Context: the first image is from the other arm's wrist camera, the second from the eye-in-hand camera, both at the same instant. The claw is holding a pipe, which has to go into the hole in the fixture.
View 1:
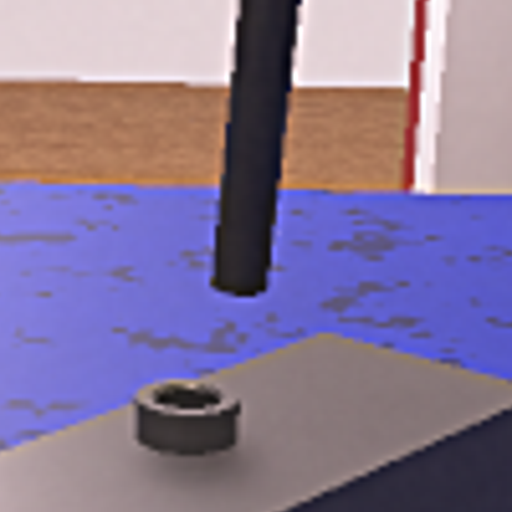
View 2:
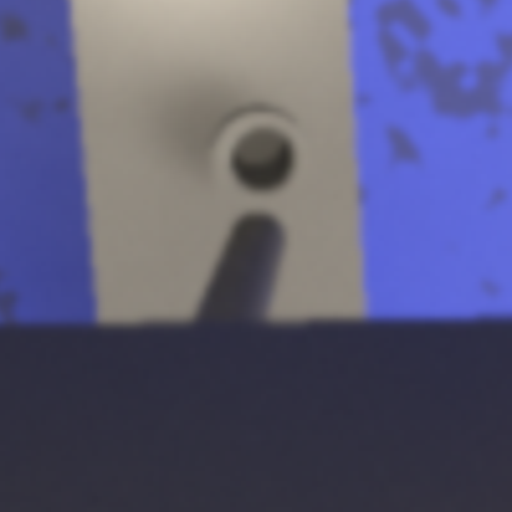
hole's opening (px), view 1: x=187, y=396
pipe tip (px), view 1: x=239, y=285
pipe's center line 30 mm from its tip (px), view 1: x=266, y=28
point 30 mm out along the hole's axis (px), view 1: x=195, y=140
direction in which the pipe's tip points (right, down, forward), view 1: [-0.06, 0.82, 0.57]
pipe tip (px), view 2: x=258, y=239
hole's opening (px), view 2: x=261, y=160
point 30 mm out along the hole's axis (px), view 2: x=274, y=213
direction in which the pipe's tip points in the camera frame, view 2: [0.12, -0.12, 0.99]
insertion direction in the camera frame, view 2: [0.01, -0.15, 0.99]
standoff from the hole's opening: 12.2 mm
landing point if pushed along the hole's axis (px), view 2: x=253, y=215
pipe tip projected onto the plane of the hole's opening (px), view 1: x=235, y=384
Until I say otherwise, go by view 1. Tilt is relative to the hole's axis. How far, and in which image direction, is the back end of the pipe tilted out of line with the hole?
3° to the right
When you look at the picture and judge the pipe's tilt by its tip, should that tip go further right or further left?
The tip should go further right.
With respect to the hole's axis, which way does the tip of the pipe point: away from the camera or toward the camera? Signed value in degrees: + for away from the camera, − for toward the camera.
+6
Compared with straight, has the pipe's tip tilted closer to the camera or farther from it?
Farther from the camera.
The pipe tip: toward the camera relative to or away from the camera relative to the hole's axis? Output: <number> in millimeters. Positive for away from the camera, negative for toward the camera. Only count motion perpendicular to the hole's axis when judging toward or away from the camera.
+4.7
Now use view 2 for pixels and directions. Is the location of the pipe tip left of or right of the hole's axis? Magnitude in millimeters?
left, 0.9 mm
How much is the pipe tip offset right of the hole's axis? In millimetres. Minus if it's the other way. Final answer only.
-0.9
